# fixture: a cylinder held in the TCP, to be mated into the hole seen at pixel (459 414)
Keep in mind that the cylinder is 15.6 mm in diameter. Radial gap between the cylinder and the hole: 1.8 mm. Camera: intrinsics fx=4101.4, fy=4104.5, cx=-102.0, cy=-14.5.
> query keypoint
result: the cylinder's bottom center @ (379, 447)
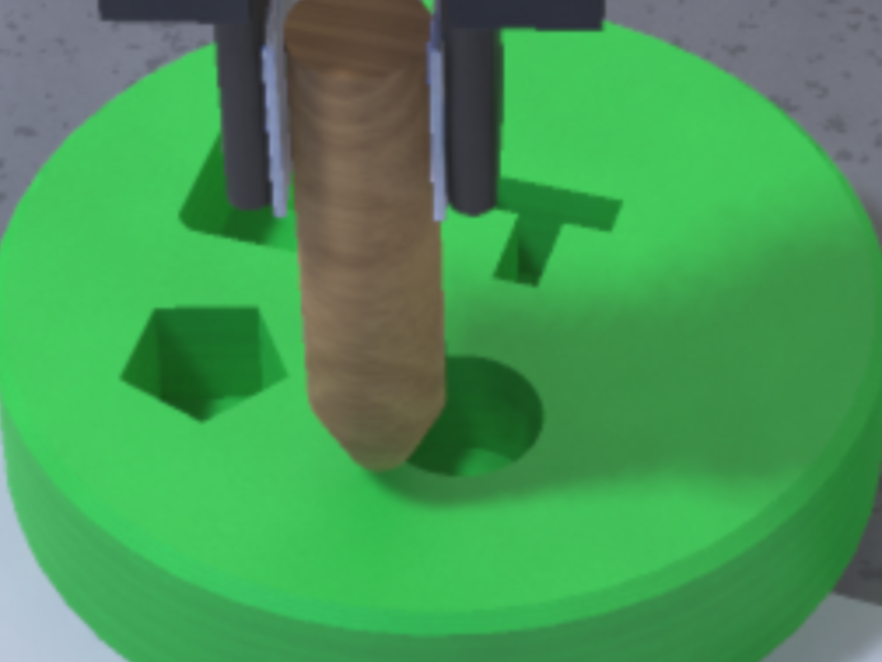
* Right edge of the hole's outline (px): (544, 413)
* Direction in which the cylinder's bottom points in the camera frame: [0.11, 0.75, 0.65]
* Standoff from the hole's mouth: 3.0 mm
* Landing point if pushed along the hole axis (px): (380, 465)
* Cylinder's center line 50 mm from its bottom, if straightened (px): (367, 122)
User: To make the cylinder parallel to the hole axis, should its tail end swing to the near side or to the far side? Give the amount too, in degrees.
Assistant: Far side, 1°
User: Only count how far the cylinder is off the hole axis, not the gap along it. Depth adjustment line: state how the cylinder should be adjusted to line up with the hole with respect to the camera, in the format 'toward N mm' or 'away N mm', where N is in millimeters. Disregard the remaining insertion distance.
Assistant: away 7.8 mm
